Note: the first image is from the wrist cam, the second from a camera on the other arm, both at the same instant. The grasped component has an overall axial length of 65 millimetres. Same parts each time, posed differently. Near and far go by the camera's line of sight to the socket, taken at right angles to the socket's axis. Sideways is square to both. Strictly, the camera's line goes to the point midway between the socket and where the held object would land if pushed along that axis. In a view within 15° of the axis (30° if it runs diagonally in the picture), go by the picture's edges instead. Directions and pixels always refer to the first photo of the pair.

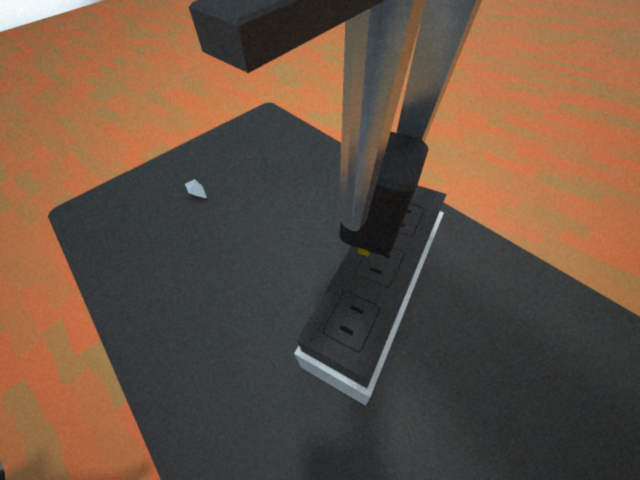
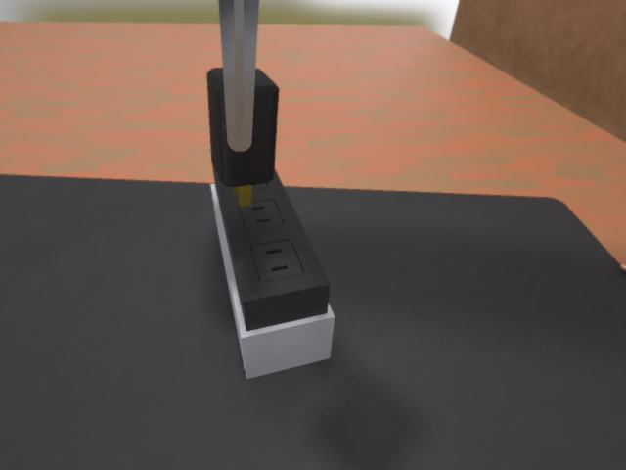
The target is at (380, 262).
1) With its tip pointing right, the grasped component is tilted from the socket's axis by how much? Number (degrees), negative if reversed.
-4

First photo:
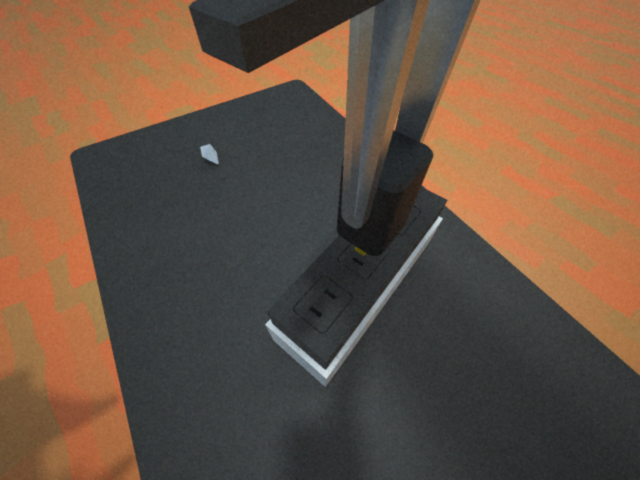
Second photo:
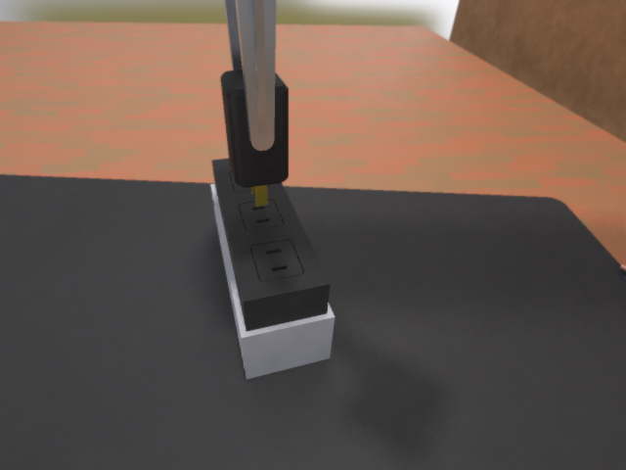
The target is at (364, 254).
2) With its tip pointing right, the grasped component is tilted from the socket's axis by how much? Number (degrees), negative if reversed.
0

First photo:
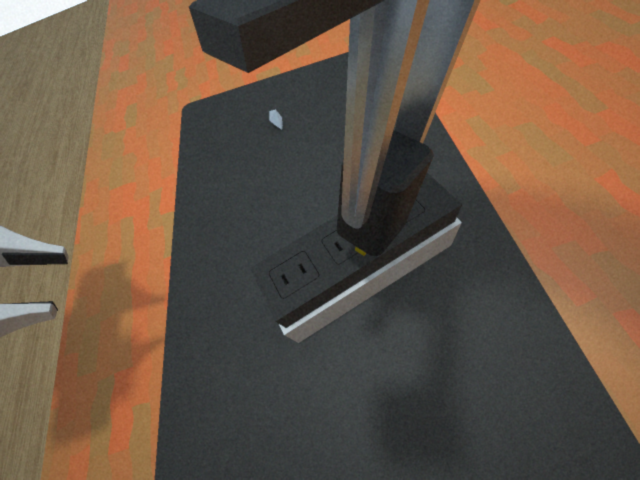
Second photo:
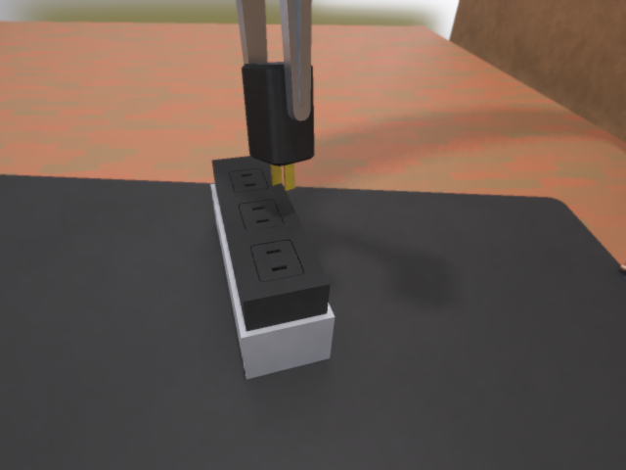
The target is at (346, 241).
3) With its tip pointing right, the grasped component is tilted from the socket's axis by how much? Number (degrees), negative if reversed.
-12

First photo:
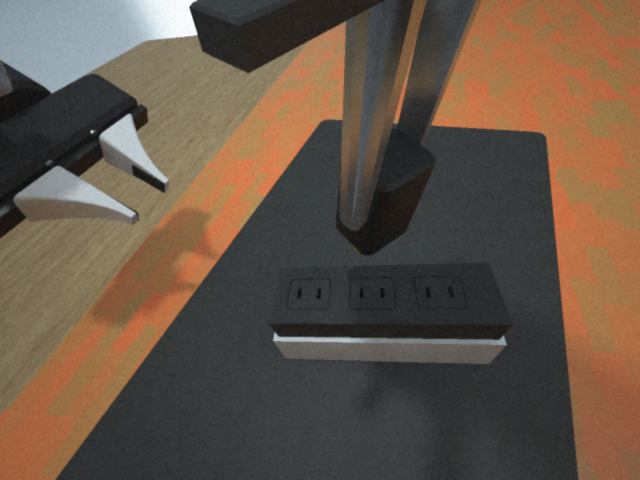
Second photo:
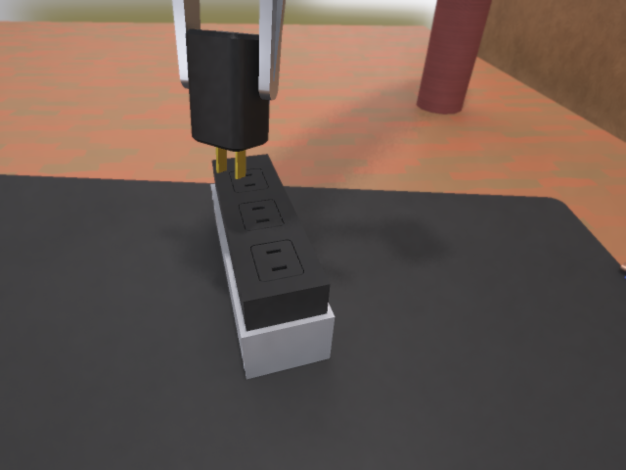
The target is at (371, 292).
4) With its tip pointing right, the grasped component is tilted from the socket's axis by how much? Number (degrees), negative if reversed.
-9

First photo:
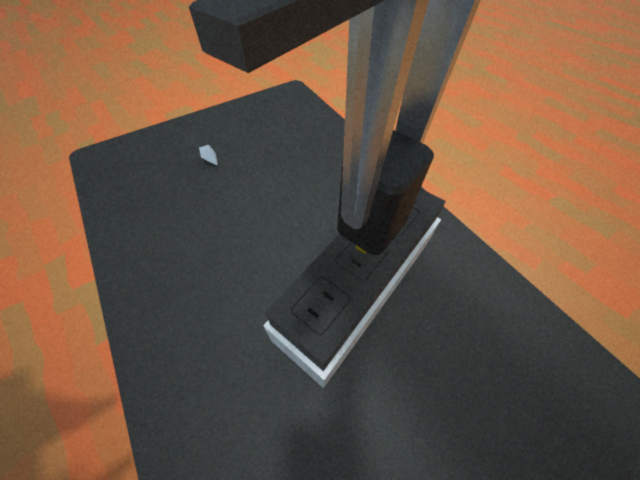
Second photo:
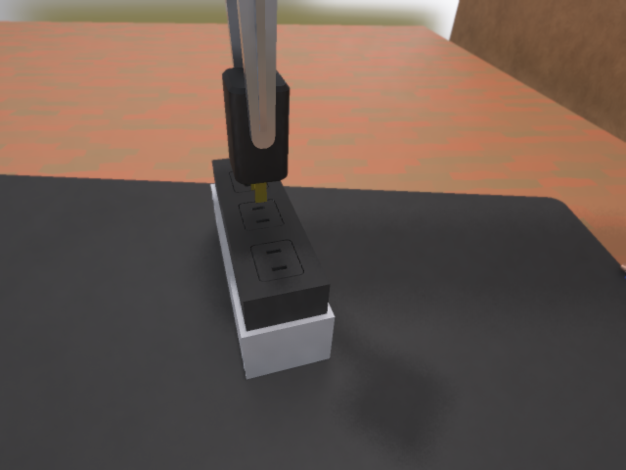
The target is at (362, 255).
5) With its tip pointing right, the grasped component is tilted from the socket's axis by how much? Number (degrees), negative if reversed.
0

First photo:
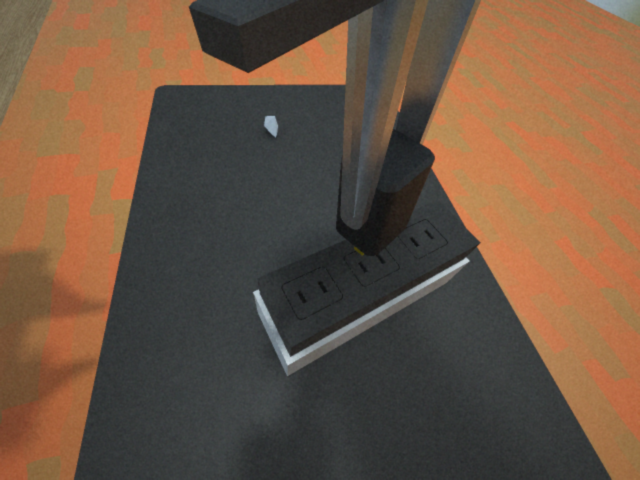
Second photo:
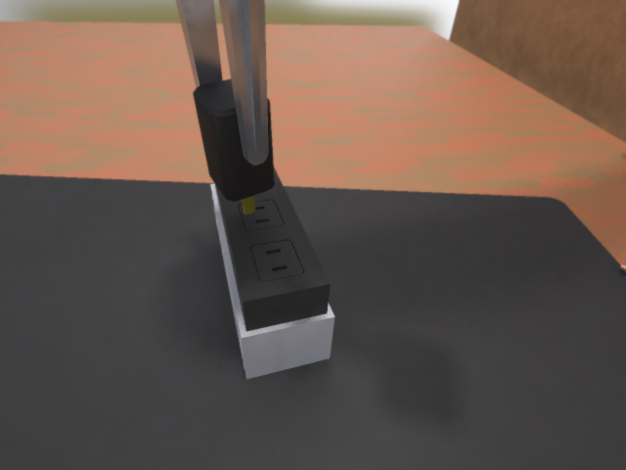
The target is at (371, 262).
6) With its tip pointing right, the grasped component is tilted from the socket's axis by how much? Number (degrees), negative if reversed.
5
